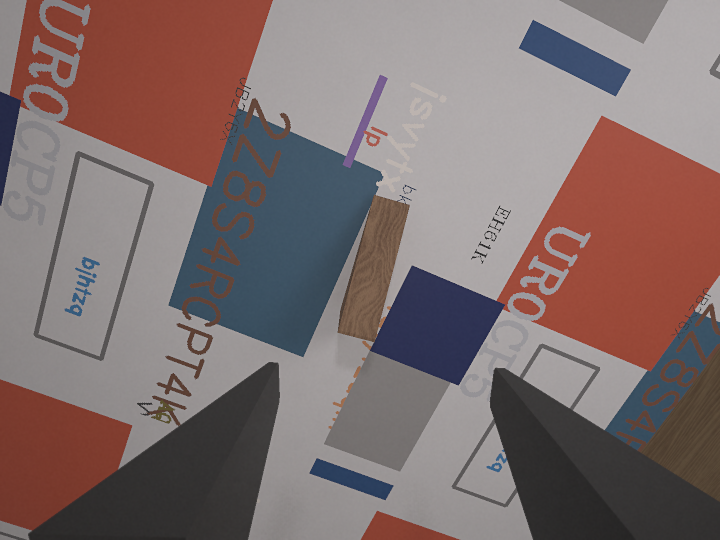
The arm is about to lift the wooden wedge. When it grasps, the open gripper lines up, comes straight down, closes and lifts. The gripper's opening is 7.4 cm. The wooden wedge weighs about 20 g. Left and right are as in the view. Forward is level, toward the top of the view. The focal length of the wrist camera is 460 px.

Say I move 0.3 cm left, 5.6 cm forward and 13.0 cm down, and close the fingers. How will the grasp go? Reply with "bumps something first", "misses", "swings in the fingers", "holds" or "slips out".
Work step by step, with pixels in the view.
Open fingertips: (308, 175) and (436, 178)
Their height above the table: 0.7 cm
Way in: clear.
Between the pads: nothing. They close 1.3 cm to the side of it.
Answer: misses
